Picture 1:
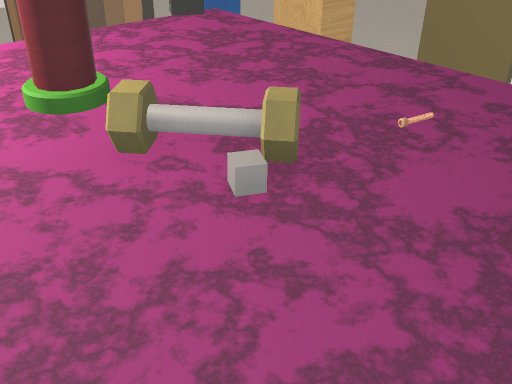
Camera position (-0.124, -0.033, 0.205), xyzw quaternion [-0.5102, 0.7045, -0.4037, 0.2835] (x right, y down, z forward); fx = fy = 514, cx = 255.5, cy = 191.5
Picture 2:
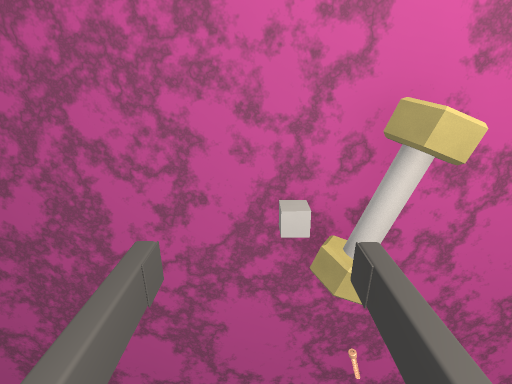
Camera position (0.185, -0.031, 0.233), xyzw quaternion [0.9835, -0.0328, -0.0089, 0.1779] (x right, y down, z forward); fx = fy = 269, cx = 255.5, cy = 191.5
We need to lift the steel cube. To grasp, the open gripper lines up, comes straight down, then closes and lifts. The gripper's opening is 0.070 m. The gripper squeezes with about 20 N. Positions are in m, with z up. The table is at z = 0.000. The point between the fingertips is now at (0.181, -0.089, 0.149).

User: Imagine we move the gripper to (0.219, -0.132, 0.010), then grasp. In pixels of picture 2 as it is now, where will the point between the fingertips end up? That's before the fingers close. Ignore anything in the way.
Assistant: (301, 207)

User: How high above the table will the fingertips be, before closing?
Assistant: 0.010 m

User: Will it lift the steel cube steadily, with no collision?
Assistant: Yes.

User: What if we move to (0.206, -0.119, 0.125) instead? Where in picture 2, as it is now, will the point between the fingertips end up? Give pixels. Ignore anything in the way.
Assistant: (311, 281)

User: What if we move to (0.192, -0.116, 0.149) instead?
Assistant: (287, 317)

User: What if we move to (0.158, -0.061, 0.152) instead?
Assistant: (178, 195)

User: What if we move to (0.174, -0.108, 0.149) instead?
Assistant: (240, 302)
